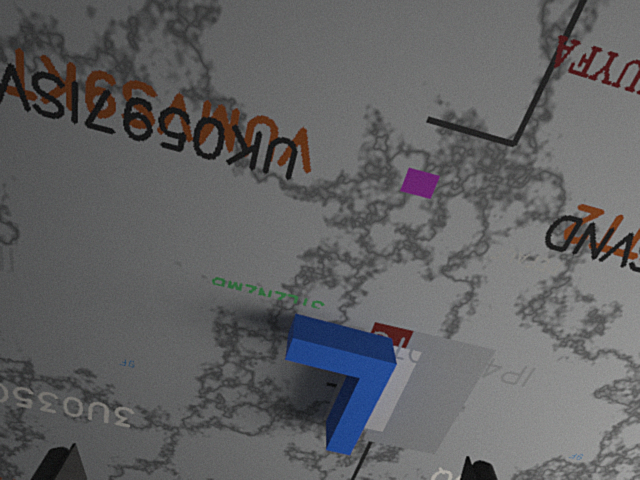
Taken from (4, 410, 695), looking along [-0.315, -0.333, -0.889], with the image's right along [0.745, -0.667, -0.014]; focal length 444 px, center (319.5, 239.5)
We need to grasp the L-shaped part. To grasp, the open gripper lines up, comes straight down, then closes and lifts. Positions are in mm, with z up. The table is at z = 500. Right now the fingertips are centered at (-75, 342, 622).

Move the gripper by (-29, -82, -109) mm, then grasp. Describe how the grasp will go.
It's held firmly, and lifts cleanly.

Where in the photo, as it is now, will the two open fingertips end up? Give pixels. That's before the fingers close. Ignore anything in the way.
(272, 380) and (445, 386)

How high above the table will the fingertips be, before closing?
13 mm
